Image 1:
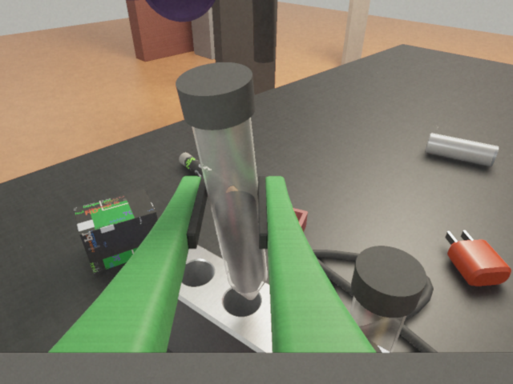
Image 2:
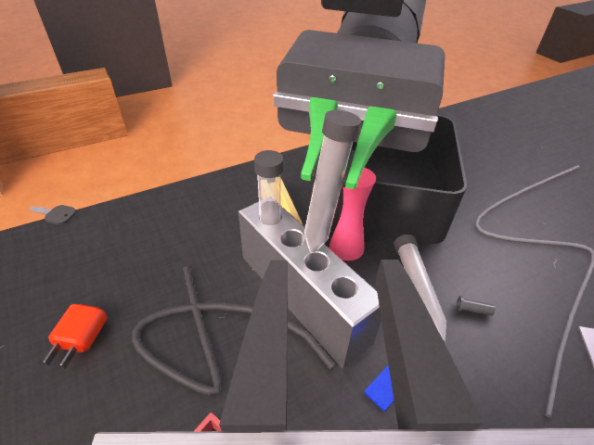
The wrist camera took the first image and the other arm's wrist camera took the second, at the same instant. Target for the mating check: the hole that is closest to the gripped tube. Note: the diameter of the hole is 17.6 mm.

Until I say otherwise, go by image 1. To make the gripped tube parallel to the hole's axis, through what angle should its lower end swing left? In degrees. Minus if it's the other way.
5
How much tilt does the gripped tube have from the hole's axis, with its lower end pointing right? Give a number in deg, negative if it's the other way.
5
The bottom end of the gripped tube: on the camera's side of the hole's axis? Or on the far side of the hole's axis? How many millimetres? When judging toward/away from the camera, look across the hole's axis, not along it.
camera's side, 3.0 mm
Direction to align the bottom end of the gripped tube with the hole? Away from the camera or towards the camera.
away
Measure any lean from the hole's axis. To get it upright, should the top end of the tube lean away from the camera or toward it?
away
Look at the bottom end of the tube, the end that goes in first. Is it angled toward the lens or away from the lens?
away
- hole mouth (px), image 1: (241, 299)
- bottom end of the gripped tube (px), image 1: (250, 295)
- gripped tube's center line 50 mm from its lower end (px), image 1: (237, 217)
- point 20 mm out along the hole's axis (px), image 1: (240, 270)
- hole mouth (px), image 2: (316, 261)
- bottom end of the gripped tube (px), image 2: (312, 251)
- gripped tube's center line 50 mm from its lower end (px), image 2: (325, 194)
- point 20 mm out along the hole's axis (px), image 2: (318, 242)
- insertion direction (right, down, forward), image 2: [-0.03, 0.72, 0.70]
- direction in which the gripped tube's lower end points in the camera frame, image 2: [-0.14, 0.77, 0.63]
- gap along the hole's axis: 6.4 mm
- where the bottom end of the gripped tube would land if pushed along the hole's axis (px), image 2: (312, 257)
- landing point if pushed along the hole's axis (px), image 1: (250, 305)
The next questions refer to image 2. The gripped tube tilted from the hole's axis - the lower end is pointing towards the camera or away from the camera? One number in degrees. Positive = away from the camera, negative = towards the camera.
-5
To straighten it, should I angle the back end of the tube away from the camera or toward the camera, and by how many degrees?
Toward the camera, 5 degrees
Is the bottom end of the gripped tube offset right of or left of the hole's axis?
left
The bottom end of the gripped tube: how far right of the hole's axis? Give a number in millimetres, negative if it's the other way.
-3.7
